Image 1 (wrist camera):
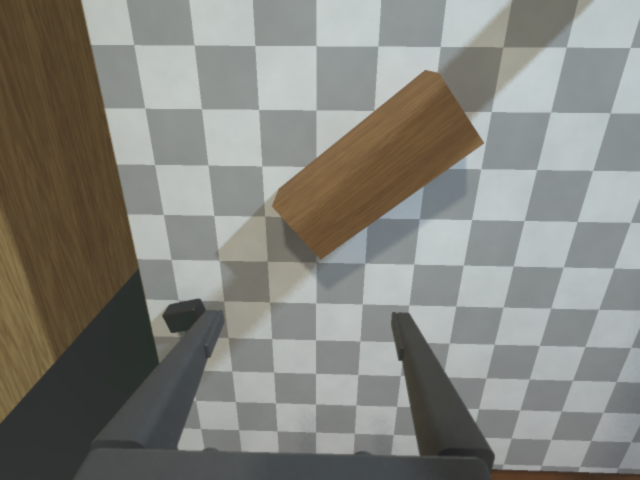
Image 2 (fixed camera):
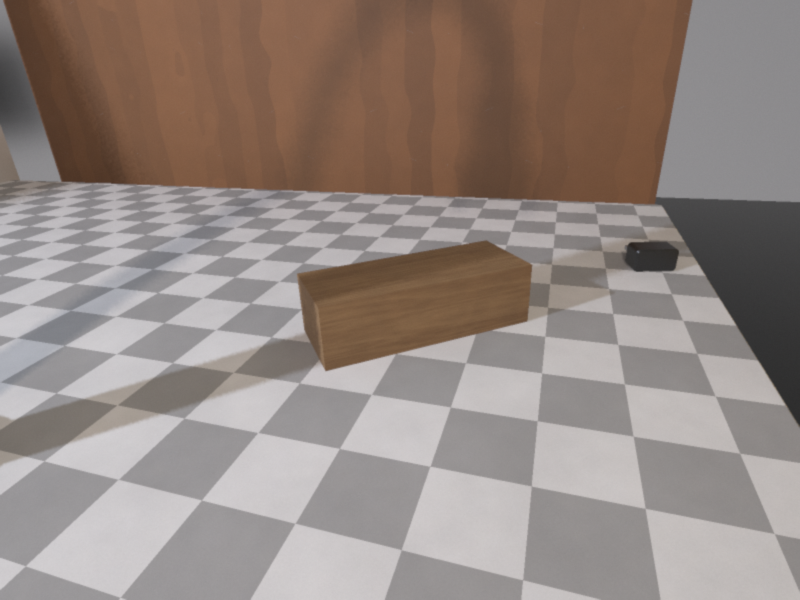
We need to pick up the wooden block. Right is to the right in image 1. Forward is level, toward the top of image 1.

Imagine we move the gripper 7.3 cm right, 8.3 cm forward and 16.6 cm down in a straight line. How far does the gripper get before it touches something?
All the way
